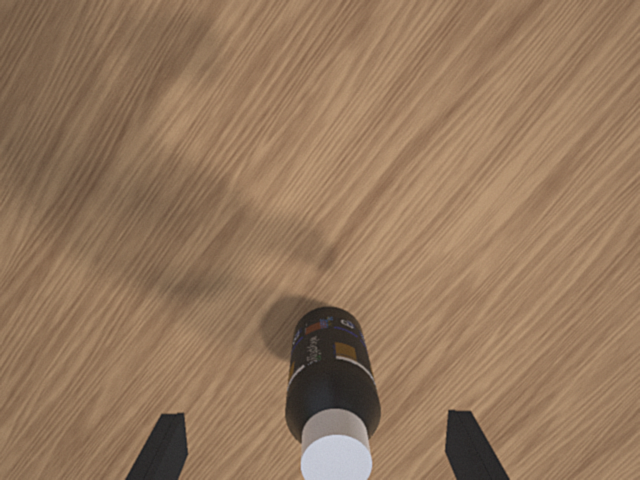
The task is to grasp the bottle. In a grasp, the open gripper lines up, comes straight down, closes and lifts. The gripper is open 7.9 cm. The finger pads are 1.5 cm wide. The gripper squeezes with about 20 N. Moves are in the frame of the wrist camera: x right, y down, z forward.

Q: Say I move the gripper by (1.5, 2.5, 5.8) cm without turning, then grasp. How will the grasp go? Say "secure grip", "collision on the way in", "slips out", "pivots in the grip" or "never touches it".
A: secure grip
